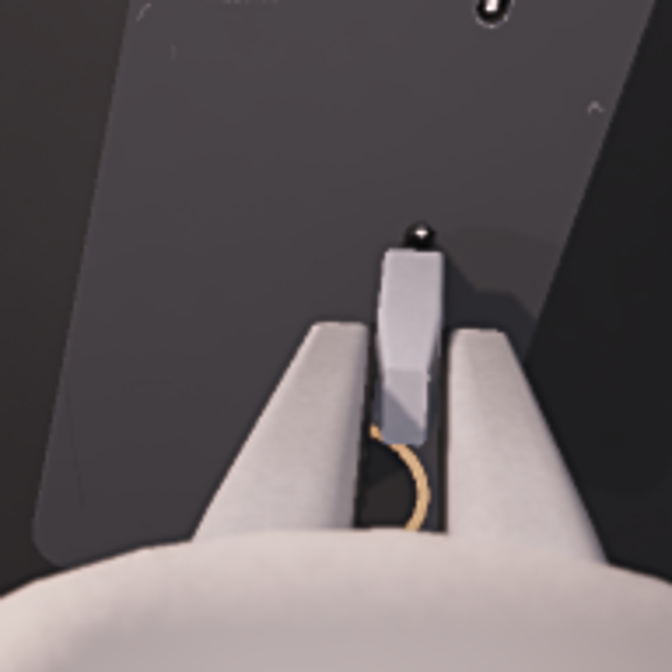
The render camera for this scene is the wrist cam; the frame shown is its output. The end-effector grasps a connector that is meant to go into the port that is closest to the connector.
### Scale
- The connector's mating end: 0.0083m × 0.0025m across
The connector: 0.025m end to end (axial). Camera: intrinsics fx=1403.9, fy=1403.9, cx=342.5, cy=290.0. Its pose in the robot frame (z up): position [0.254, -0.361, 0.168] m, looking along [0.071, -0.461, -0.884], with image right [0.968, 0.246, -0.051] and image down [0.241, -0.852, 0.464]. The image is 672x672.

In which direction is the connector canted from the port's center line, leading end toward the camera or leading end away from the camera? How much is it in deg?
Toward, 3°

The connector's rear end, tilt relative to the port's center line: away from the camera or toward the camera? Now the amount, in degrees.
Away, 3°

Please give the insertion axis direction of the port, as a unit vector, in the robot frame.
[0.00, 0.00, -1.00]

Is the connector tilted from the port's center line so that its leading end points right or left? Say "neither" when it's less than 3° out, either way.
neither

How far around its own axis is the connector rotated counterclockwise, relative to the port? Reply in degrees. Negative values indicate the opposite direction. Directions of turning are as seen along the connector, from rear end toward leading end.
13

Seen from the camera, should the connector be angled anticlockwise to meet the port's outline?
No

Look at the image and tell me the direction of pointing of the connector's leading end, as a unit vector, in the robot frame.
[0.01, 0.07, -1.00]

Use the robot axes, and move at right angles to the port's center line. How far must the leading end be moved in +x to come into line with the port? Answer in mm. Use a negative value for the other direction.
-0.2

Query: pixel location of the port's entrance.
(413, 261)

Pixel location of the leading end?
(415, 268)

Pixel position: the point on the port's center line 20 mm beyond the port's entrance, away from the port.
(411, 358)

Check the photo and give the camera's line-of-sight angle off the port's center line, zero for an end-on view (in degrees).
26°

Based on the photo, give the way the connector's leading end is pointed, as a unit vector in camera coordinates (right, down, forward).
[0.08, -0.52, 0.85]

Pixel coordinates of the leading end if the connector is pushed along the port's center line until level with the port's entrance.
(415, 261)

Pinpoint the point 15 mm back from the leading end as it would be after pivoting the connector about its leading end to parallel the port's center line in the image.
(414, 339)

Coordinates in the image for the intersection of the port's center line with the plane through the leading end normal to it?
(412, 267)
